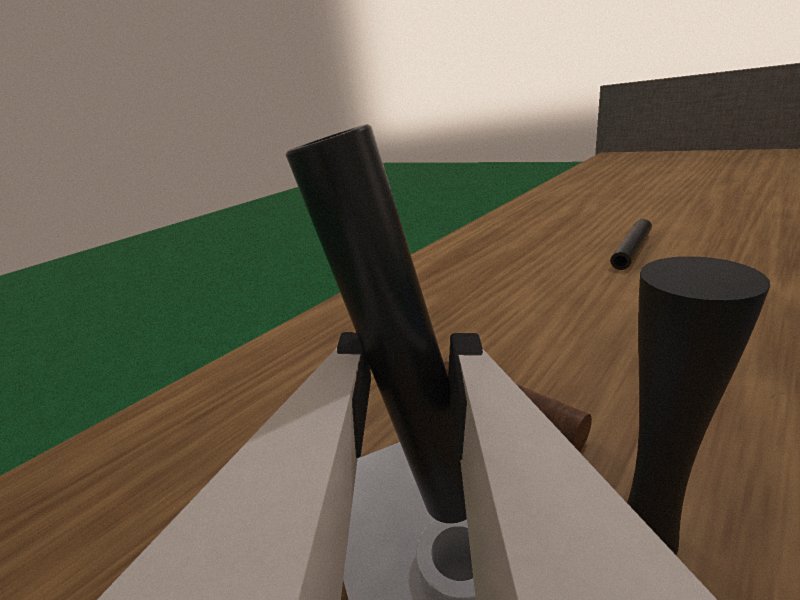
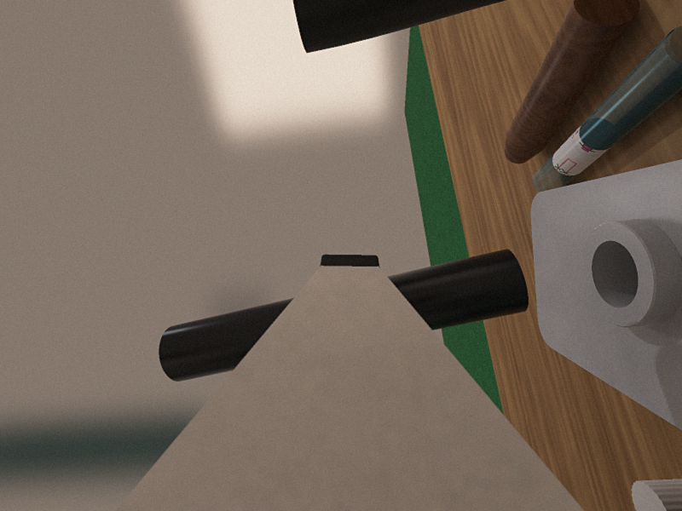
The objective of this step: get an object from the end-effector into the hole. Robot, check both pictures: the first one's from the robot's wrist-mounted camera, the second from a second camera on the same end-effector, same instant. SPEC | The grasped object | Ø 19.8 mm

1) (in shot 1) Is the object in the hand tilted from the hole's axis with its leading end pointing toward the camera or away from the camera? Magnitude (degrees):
0 degrees
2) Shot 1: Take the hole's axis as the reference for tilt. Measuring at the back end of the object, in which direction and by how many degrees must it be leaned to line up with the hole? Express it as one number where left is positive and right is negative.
-9°
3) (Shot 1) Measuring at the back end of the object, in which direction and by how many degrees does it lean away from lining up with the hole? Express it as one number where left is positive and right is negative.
+9°
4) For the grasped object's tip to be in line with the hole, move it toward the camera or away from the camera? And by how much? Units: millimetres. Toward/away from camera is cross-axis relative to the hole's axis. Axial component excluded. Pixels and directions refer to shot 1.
toward, 1.4 mm
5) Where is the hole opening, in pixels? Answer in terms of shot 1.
(459, 552)
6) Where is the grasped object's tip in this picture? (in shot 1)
(453, 495)
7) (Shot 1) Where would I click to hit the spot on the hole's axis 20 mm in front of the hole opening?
(455, 515)
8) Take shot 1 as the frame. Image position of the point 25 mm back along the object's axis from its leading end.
(434, 441)
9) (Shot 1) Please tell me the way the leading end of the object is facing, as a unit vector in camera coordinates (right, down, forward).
[0.29, 0.86, 0.42]
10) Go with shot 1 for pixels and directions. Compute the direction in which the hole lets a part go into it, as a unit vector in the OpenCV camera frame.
[0.13, 0.89, 0.44]
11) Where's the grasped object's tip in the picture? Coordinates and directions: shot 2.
(514, 280)
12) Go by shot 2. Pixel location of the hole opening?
(612, 274)
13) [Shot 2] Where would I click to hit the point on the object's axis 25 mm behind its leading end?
(433, 297)
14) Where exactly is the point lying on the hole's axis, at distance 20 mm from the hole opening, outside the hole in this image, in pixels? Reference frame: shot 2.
(542, 280)
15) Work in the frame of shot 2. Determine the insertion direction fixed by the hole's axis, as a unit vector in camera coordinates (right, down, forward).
[0.99, -0.10, -0.08]
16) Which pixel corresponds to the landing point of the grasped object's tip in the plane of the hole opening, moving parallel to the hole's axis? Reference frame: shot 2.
(609, 271)
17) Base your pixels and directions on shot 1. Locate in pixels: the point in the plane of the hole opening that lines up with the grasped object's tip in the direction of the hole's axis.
(458, 548)
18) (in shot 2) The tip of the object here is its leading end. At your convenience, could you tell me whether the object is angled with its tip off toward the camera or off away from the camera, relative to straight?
Toward
